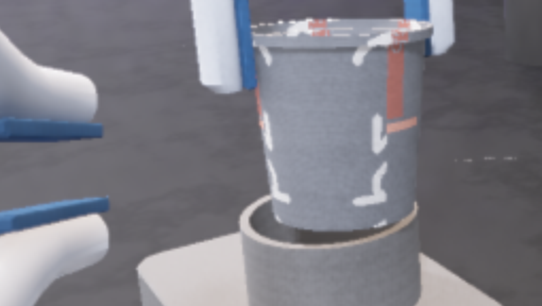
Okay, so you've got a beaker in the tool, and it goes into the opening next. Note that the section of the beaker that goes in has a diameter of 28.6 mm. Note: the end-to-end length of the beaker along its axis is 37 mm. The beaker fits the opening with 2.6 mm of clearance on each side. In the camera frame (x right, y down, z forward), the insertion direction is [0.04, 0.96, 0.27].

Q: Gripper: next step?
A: Swing the beaker's rear end 5.4 degrees towards the camera, pivoting on its lower end. Shift the beaker 3 mm left and 7 mm away from the camera. Then guide it straight in.
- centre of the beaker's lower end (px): (344, 209)
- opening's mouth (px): (329, 211)
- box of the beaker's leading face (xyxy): [274, 190, 414, 230]
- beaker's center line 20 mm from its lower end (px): (341, 113)
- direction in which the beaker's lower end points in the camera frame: [0.02, 0.98, 0.17]
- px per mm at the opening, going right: 4.8
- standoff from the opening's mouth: 3 mm
